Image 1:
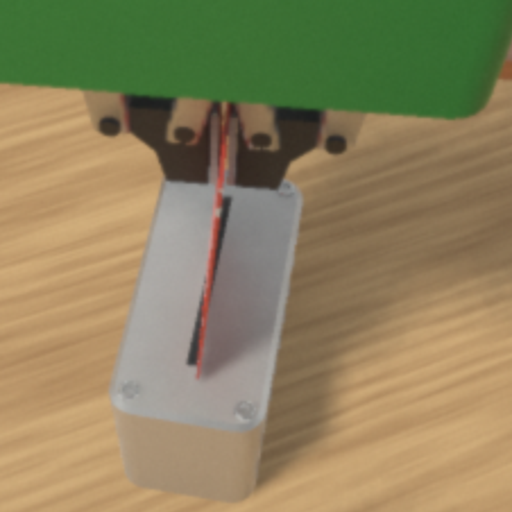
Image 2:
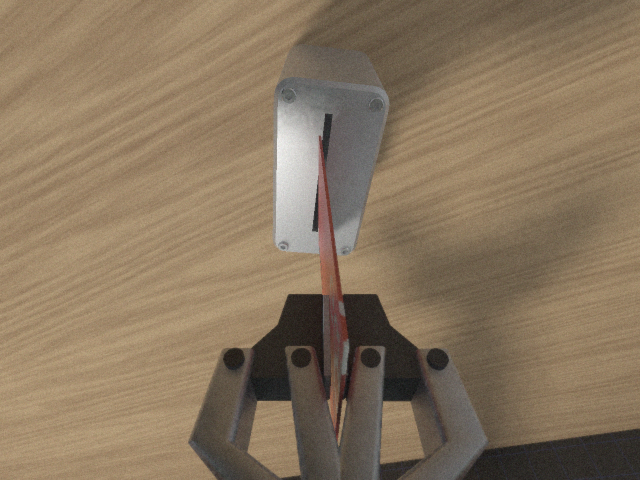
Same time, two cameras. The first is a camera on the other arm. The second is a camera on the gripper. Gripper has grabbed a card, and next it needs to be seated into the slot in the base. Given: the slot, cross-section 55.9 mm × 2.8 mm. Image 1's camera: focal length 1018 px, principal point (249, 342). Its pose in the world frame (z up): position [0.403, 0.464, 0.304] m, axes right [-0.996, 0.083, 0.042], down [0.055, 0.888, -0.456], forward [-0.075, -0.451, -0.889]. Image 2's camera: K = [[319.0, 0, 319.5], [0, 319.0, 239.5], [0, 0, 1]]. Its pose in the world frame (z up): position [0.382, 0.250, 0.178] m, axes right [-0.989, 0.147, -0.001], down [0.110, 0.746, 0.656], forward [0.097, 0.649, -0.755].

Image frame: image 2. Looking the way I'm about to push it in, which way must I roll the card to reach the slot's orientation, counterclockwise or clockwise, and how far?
Clockwise, 6°.
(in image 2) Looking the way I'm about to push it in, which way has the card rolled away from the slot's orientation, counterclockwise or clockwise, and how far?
Counterclockwise, 6°.
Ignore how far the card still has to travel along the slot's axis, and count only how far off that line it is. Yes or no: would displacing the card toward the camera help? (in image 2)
Yes
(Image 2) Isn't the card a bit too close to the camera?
No
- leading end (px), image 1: (206, 290)
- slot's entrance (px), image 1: (210, 277)
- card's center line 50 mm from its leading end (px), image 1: (219, 183)
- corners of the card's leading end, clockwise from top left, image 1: (212, 212), (215, 212), (199, 375), (196, 374)
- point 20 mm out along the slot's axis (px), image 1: (210, 237)
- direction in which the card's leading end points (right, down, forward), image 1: [-0.09, 0.45, 0.89]
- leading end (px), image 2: (319, 196)
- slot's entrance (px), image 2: (320, 180)
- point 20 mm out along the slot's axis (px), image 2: (321, 208)
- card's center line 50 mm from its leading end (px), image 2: (328, 287)
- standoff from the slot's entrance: 3 mm
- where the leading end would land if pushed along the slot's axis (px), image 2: (319, 192)
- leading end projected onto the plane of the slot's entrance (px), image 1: (206, 295)
